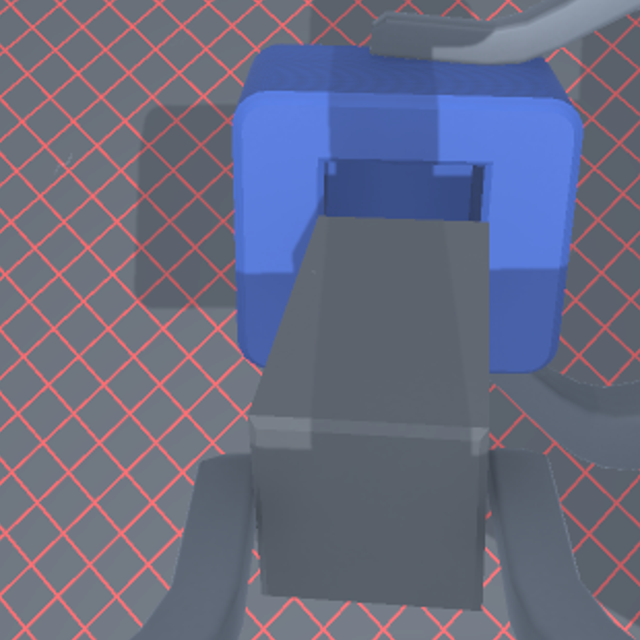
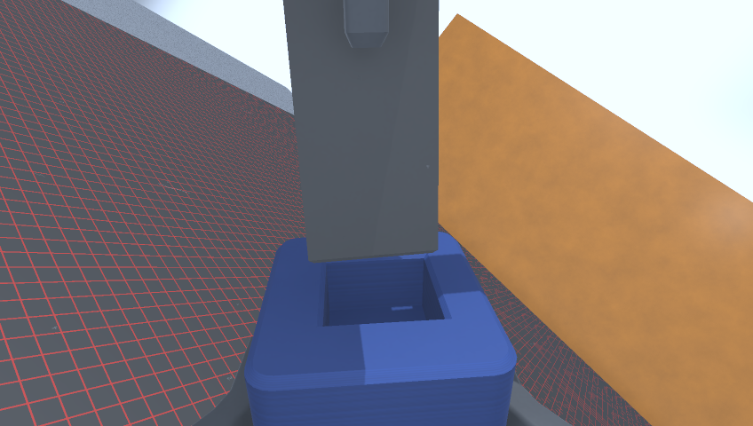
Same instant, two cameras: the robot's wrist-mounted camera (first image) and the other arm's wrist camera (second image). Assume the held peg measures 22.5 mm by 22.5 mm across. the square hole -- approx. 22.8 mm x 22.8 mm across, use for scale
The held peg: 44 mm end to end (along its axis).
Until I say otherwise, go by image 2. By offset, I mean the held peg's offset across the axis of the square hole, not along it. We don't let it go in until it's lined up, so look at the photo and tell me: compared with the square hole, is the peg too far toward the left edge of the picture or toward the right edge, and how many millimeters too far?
Toward the left edge, 2.2 mm
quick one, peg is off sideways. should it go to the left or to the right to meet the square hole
to the right
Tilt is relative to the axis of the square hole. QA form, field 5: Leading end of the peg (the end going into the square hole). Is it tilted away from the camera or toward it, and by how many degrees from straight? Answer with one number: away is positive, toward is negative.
-6.6°
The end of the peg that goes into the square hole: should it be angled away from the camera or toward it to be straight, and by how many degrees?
Away from the camera, 6.6°
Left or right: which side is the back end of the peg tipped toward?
Left
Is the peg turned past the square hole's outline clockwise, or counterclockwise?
counterclockwise
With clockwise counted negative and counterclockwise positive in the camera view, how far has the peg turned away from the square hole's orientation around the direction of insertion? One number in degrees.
+2.5°
